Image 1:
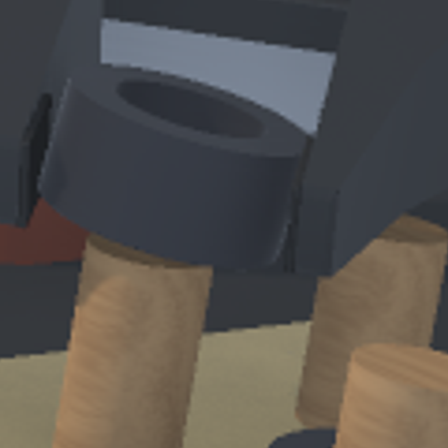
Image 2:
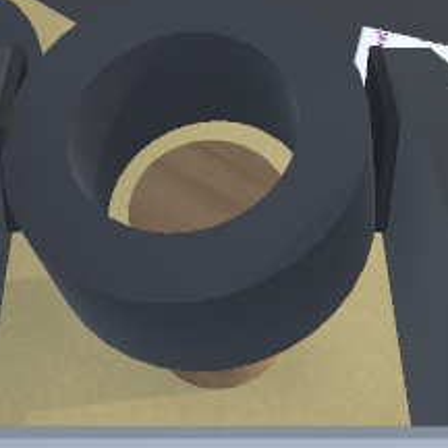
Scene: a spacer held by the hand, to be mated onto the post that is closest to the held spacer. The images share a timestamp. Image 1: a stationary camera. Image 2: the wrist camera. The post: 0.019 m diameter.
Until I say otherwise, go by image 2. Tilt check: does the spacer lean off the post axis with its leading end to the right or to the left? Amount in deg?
Right, 7°
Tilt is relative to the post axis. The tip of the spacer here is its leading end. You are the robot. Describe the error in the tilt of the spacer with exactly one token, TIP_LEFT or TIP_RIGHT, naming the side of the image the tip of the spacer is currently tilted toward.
TIP_RIGHT
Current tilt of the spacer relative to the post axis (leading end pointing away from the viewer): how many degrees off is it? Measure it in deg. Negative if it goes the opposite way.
-1
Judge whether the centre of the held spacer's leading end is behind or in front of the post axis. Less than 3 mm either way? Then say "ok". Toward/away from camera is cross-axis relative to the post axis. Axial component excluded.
ok
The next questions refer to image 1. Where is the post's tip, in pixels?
[150, 248]
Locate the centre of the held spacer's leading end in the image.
[157, 220]
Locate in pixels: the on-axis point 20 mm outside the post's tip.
[173, 117]
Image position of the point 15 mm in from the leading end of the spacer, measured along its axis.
[185, 125]
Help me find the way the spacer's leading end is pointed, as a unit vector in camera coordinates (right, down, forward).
[-0.26, 0.94, 0.23]
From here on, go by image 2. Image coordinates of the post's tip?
[210, 210]
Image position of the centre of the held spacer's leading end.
[209, 209]
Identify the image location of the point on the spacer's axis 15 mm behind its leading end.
[186, 139]
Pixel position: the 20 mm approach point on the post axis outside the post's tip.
[203, 117]
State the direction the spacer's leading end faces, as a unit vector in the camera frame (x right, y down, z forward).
[0.16, 0.60, 0.79]
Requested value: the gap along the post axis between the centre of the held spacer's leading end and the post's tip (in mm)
4 mm
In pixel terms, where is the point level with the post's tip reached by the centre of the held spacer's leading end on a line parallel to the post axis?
[210, 225]
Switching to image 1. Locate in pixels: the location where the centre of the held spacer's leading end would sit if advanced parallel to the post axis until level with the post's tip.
[153, 245]
